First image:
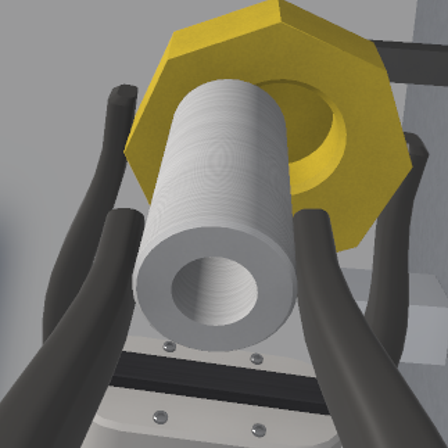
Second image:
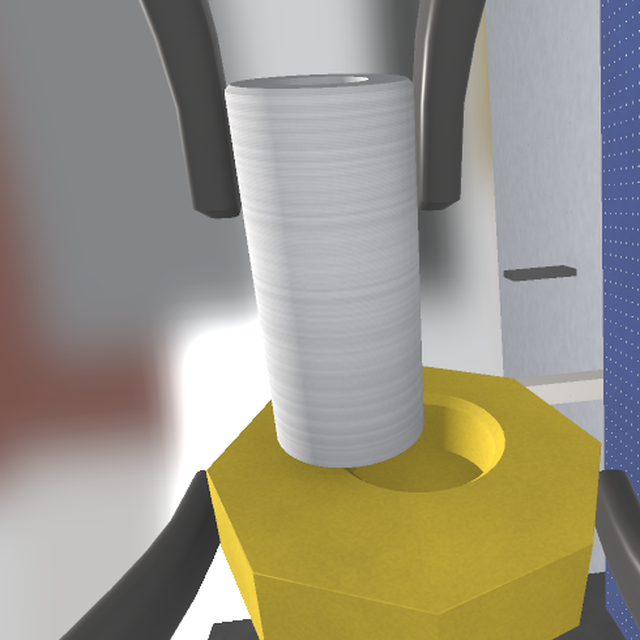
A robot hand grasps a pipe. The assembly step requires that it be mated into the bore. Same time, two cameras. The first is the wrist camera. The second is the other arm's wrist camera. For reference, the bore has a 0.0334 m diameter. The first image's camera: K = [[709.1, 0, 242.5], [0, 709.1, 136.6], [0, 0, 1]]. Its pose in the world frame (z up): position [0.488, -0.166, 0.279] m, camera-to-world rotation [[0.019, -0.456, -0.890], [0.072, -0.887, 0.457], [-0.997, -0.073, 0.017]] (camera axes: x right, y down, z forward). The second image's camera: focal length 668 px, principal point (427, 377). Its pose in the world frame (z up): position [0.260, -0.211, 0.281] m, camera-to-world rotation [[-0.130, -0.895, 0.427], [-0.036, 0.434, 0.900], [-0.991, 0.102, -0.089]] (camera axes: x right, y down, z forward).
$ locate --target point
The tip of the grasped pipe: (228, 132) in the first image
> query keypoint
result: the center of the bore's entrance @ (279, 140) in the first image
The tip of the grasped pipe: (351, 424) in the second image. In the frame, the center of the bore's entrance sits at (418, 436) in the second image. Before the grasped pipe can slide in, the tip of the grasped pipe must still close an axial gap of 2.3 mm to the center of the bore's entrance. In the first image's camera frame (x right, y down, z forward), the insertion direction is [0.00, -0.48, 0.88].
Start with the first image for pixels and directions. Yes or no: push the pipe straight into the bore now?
No. Move the pipe 14.0 mm to the right and 4.3 mm away from the viewer. Then slide it straight in.
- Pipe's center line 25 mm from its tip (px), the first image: (224, 177)
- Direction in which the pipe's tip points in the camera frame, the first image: [0.02, -0.45, 0.89]
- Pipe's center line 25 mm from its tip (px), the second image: (341, 317)
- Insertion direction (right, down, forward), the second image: [-0.01, 0.87, 0.50]
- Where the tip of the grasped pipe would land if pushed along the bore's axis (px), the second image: (351, 433)
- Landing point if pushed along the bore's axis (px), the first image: (229, 128)
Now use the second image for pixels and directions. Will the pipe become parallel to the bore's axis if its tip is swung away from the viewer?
Yes
